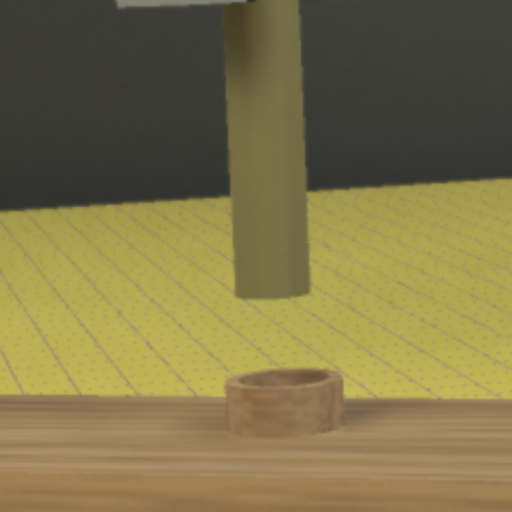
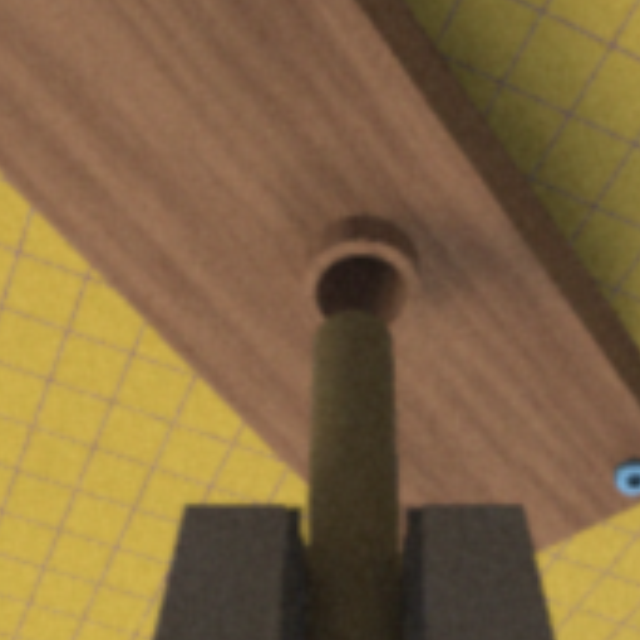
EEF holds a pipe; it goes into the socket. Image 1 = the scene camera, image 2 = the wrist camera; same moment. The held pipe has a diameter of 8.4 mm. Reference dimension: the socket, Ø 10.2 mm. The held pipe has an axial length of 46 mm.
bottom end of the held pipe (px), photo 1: (273, 294)
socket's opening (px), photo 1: (284, 378)
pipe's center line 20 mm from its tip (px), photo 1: (265, 115)
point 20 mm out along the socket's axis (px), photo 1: (276, 200)
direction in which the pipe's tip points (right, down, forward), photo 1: [0.04, 1.00, 0.04]
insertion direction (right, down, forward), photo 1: [0.04, 1.00, 0.04]
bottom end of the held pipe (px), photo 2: (353, 344)
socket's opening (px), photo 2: (361, 294)
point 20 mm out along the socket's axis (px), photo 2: (362, 409)
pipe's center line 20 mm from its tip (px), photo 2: (353, 471)
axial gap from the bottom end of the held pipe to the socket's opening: 9.5 mm
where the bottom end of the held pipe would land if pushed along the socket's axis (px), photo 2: (353, 292)
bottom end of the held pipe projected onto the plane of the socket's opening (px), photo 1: (276, 379)
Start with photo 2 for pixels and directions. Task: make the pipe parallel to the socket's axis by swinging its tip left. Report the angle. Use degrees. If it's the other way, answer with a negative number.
0
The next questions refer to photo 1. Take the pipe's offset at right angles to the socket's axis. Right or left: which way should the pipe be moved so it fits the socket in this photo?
right
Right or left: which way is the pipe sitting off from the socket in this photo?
left
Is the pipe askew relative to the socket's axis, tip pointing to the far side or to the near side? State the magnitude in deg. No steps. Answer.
0°
